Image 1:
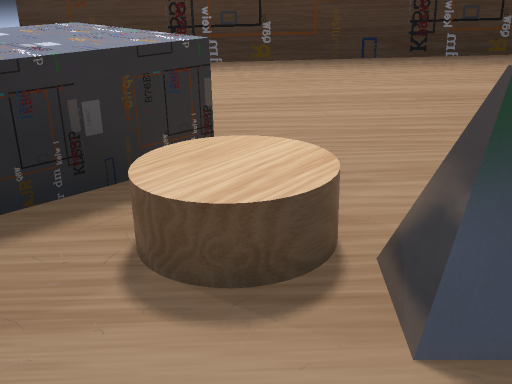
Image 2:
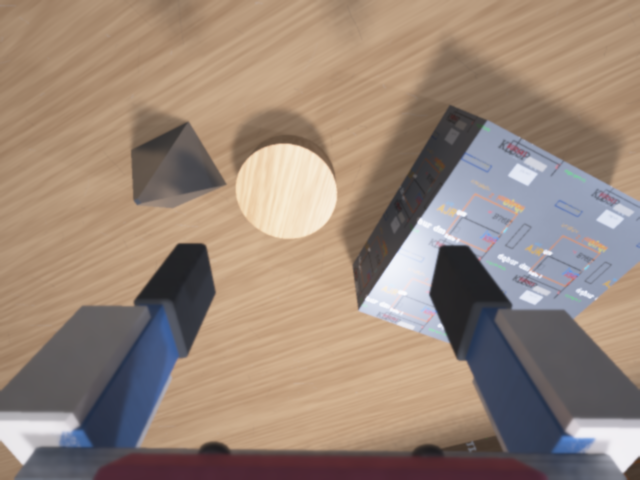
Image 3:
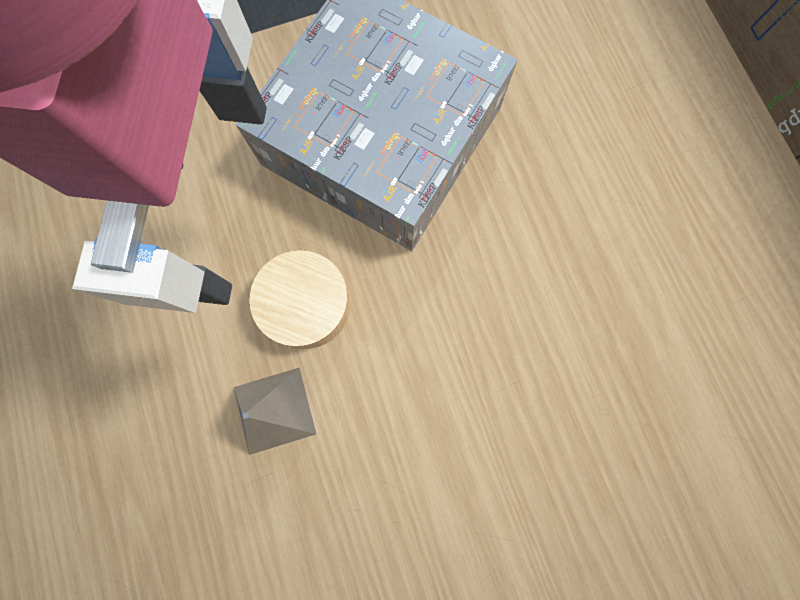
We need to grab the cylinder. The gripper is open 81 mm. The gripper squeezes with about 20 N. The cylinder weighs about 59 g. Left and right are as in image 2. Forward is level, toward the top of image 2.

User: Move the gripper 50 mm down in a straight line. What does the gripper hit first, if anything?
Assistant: Nothing
